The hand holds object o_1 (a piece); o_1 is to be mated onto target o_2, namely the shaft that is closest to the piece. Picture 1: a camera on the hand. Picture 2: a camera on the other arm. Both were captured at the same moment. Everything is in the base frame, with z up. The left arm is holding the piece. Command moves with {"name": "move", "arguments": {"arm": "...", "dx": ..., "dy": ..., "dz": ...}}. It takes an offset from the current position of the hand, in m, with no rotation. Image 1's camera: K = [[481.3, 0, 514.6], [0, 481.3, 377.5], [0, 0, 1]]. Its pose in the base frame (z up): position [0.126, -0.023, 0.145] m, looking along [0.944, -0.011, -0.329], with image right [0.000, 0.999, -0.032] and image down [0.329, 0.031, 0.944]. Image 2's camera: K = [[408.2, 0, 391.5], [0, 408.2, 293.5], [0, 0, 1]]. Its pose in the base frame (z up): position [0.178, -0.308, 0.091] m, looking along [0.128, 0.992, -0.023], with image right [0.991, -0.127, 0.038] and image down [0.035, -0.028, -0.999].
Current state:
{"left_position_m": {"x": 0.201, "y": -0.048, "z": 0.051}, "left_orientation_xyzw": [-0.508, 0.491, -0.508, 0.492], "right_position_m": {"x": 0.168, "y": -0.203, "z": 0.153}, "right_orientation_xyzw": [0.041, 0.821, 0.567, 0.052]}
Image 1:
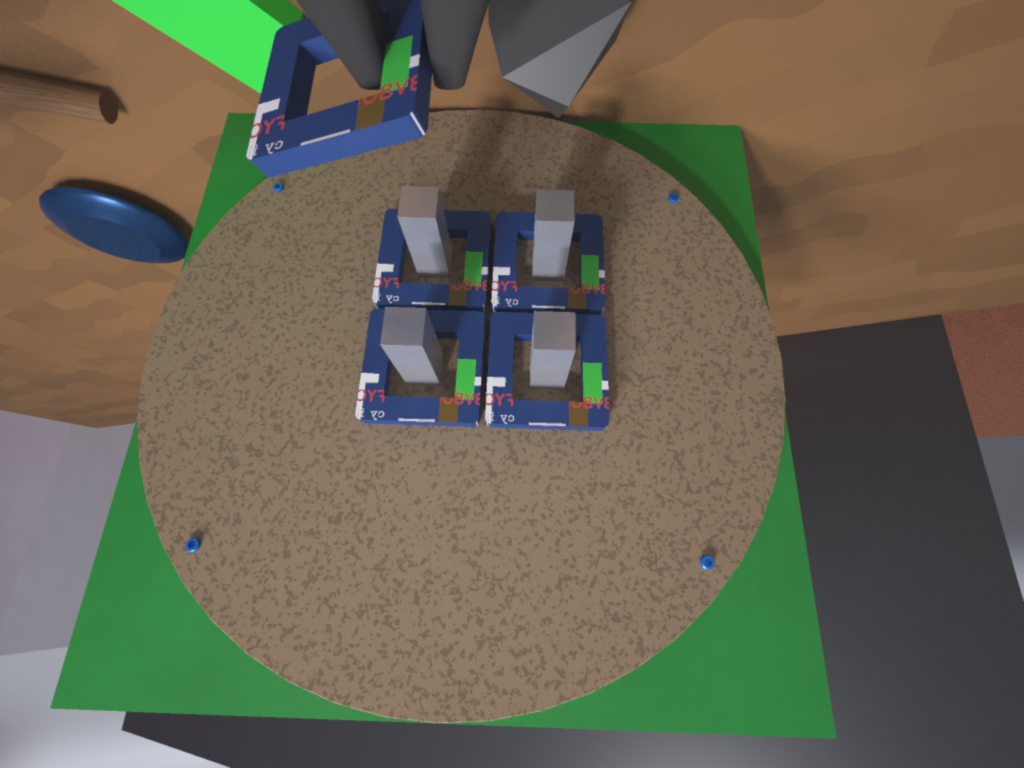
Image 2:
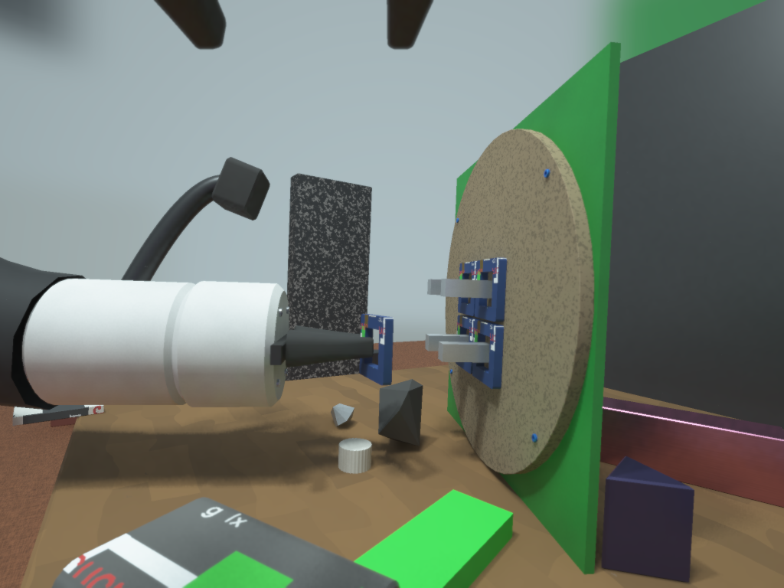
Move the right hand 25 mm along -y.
{"name": "move", "arguments": {"arm": "right", "dx": 0.000, "dy": -0.025, "dz": 0.000}}

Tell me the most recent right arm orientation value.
[0.041, 0.821, 0.567, 0.052]

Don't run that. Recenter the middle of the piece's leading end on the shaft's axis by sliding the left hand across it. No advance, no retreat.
{"name": "move", "arguments": {"arm": "left", "dx": 0.000, "dy": 0.006, "dz": -0.003}}
